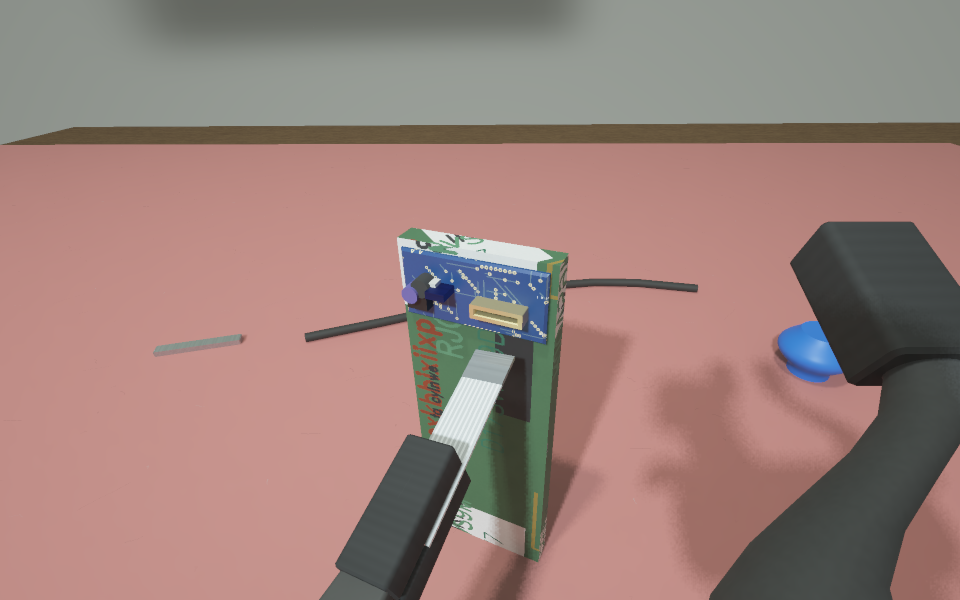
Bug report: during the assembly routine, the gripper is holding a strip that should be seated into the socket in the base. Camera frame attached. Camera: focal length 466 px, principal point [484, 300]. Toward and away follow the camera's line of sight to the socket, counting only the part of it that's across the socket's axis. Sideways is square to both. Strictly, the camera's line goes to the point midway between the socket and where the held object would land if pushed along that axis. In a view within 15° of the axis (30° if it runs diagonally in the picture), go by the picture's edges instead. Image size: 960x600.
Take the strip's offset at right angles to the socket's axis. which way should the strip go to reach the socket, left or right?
left
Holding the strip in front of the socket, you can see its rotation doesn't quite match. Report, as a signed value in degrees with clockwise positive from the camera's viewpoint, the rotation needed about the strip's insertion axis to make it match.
+6 degrees
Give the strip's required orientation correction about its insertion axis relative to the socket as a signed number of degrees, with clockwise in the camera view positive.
6°
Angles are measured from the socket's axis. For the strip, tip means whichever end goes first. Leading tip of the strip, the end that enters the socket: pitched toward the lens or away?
Toward the lens
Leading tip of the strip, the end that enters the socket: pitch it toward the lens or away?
Away
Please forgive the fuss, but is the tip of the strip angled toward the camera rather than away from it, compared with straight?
Yes
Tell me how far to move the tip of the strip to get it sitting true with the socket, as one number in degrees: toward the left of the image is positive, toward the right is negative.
-8°
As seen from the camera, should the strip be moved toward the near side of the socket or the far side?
near
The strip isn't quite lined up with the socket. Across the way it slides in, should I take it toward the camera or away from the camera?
toward
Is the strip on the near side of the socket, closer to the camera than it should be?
No
